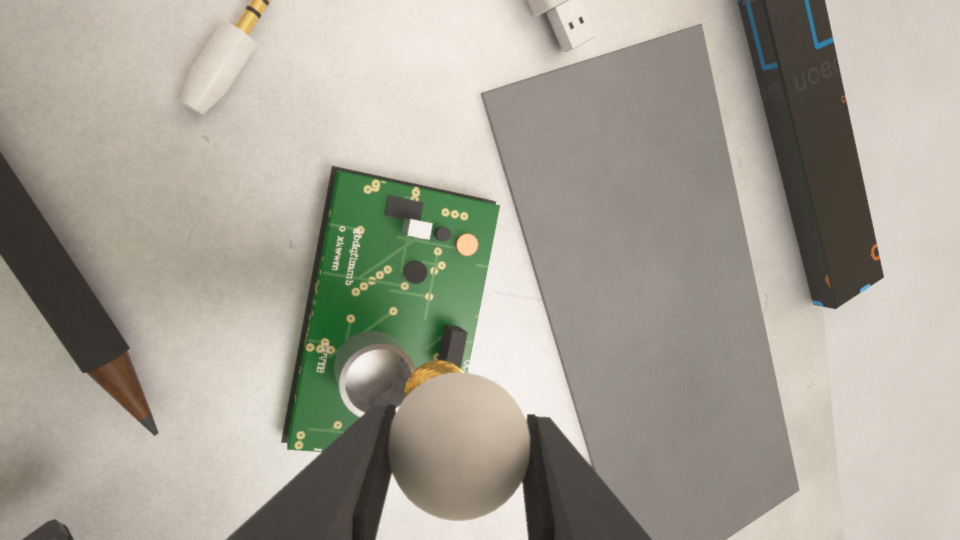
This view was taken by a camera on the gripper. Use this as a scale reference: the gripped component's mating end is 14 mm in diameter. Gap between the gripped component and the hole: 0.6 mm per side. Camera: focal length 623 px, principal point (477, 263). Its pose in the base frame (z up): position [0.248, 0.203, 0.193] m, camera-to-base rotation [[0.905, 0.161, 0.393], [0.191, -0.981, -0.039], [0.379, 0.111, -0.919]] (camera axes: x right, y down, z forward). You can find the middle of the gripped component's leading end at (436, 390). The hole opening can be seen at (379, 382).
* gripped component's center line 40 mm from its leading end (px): (471, 472)
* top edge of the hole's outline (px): (378, 349)
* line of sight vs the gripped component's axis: 19.4°

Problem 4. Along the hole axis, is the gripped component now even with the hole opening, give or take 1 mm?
no
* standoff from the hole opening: 12.7 mm

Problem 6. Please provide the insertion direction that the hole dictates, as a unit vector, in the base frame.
[0.09, 0.00, -1.00]

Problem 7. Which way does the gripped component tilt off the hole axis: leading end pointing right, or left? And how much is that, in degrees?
right, 5.7°

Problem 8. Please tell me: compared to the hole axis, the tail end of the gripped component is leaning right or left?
left

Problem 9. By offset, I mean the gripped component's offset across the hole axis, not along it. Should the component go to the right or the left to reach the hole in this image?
The left

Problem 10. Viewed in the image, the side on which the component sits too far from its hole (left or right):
Right

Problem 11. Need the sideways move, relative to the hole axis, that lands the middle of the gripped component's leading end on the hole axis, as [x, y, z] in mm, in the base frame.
[-10.0, -2.9, -0.9]

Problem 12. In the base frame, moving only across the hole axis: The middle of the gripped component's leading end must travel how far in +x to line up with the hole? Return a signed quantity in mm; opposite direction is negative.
-10.0

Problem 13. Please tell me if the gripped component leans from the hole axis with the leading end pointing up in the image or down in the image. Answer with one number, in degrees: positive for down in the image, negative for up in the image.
-0.7

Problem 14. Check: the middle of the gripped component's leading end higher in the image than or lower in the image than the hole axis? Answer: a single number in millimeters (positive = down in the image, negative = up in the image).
-0.9

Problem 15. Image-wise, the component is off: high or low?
High

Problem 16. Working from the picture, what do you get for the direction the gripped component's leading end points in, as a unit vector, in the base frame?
[0.19, 0.03, -0.98]
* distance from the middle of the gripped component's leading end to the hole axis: 10.4 mm
